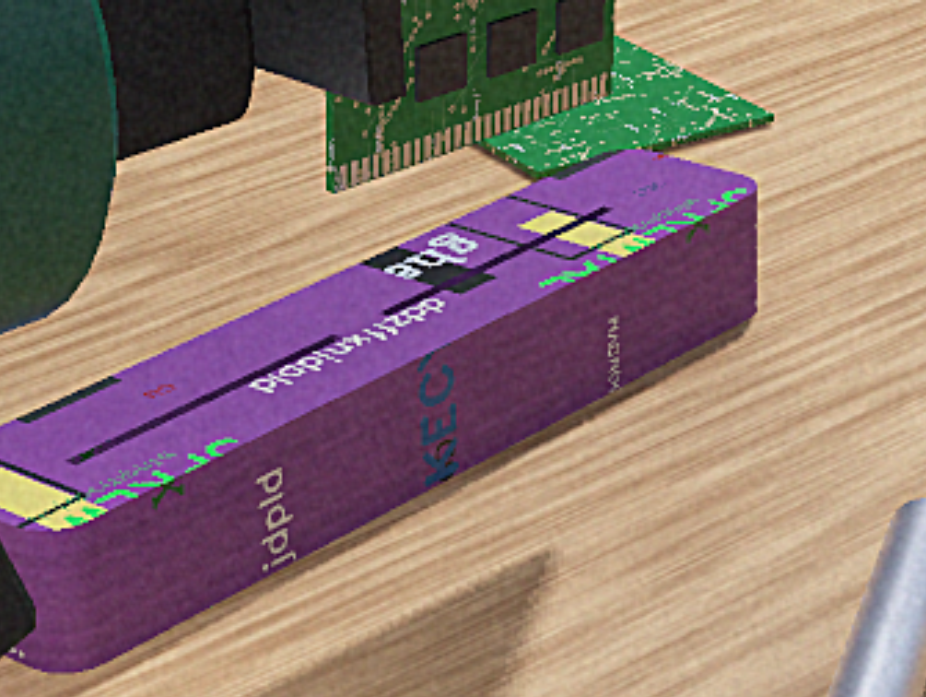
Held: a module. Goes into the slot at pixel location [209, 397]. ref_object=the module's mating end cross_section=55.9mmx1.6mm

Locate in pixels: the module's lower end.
(474, 141)

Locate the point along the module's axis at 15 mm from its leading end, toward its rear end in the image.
(475, 44)

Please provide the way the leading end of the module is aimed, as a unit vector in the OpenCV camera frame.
[-0.03, 0.84, 0.54]

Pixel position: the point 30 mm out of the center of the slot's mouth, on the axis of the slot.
(191, 210)

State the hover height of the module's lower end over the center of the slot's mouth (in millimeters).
38 mm

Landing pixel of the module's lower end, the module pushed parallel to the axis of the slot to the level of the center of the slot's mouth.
(486, 377)

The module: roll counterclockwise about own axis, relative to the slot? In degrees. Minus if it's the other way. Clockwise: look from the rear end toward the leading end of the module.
-5

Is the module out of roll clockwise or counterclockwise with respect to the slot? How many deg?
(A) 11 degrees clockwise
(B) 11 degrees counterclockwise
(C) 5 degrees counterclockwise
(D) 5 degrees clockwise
D

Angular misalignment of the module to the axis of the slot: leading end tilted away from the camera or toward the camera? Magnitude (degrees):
away, 3 degrees

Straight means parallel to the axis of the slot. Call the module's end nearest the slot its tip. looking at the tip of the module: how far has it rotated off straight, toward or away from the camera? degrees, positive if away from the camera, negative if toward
+3°

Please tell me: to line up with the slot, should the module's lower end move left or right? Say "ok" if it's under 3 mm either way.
left

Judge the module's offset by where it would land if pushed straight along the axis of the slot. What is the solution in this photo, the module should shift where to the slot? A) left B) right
A

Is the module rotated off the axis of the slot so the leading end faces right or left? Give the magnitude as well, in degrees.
left, 3 degrees
